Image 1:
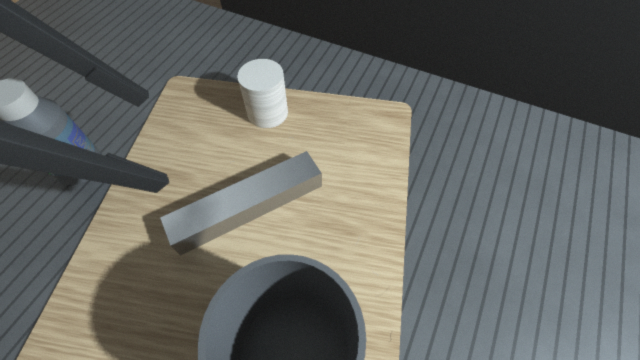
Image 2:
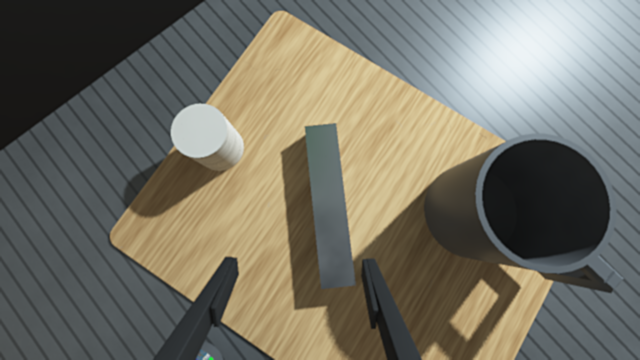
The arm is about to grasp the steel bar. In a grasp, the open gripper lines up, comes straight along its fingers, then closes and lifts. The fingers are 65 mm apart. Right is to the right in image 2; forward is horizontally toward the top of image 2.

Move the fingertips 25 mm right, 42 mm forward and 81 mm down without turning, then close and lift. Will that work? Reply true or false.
true
